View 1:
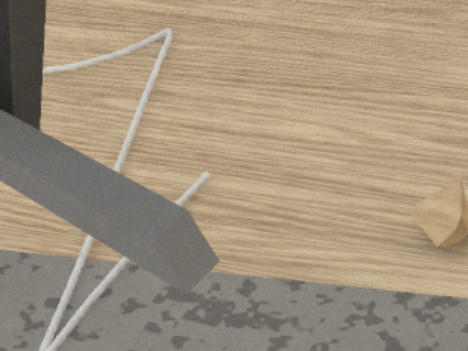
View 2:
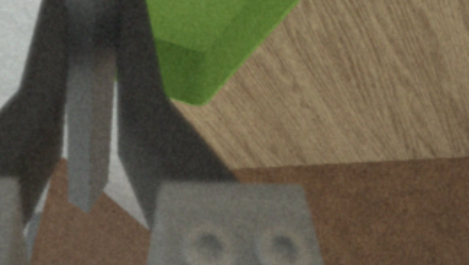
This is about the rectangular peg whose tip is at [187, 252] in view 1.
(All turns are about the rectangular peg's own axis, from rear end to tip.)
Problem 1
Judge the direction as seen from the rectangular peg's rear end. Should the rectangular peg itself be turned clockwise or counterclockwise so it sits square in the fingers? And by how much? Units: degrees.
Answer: counterclockwise, 31 degrees
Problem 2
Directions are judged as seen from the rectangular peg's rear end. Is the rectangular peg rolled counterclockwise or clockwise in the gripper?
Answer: clockwise
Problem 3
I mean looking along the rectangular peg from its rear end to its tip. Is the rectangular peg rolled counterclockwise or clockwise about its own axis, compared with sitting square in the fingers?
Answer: clockwise
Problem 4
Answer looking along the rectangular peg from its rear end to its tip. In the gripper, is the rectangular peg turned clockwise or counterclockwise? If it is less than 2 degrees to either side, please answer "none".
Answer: clockwise
